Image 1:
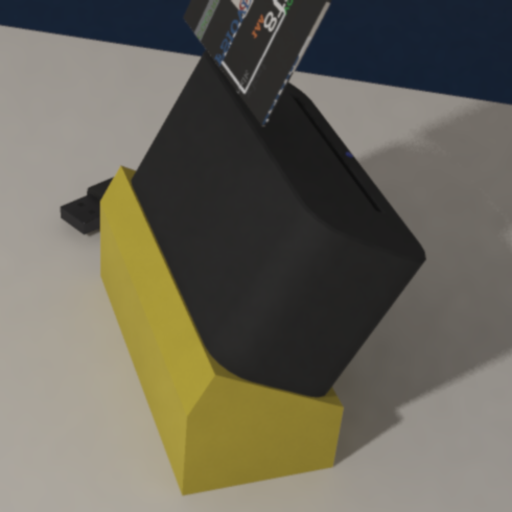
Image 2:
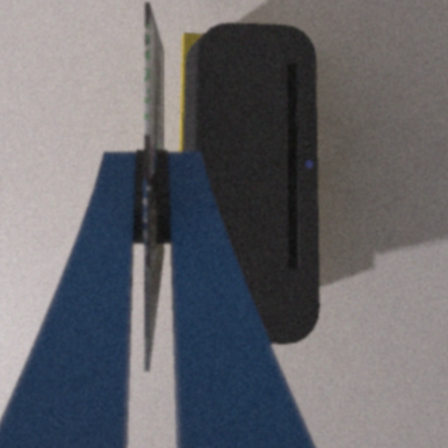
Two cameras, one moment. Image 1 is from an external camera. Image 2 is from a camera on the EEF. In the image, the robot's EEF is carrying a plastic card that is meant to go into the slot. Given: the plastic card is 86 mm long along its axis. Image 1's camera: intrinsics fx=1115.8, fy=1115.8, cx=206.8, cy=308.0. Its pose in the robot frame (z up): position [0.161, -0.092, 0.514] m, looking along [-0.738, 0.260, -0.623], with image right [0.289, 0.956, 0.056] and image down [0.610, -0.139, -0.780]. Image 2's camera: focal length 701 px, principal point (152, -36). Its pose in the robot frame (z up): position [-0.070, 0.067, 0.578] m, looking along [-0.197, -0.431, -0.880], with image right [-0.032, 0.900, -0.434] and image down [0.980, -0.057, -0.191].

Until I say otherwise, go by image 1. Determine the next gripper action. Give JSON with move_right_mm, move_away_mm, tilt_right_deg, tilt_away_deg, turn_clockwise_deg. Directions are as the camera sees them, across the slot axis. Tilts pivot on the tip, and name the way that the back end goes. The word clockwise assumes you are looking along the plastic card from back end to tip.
{"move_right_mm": 33.0, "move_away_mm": 17.3, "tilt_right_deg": 4, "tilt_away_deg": 2, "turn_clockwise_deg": 2}
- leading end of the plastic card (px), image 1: (220, 68)
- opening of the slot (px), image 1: (334, 149)
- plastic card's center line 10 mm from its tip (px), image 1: (240, 29)
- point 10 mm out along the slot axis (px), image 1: (357, 115)
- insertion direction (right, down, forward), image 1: [-0.49, 0.76, 0.43]
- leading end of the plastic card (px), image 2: (162, 148)
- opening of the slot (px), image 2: (292, 163)
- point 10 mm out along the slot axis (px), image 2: (301, 166)
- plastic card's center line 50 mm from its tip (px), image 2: (155, 161)
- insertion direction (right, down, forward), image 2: [-0.03, 0.20, 0.98]
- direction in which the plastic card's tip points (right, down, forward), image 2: [0.04, 0.21, 0.98]
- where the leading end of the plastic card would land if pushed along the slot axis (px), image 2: (161, 147)
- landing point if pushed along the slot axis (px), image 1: (206, 92)
